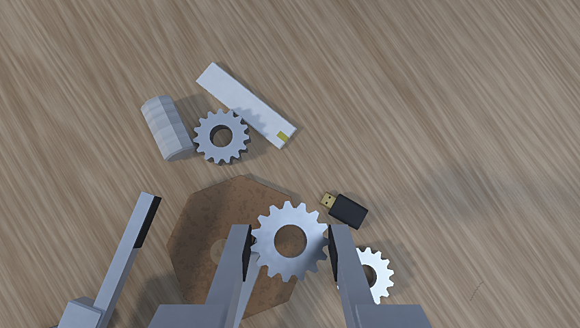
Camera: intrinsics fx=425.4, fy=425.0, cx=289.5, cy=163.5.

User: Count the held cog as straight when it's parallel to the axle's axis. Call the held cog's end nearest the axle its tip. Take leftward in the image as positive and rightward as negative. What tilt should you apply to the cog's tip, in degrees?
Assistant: -4°

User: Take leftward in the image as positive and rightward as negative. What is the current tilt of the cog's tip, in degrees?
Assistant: 4°

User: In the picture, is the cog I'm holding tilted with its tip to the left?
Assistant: Yes

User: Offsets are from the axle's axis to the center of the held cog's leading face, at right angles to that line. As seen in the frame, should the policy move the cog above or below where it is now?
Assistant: Below

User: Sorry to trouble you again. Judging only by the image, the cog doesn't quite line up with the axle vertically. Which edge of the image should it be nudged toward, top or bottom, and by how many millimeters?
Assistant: Bottom, 5.1 mm

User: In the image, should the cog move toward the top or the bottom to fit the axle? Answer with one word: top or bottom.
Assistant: bottom

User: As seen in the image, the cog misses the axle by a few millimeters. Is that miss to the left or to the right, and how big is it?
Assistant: To the right, 27.0 mm

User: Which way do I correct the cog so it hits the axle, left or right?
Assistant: left
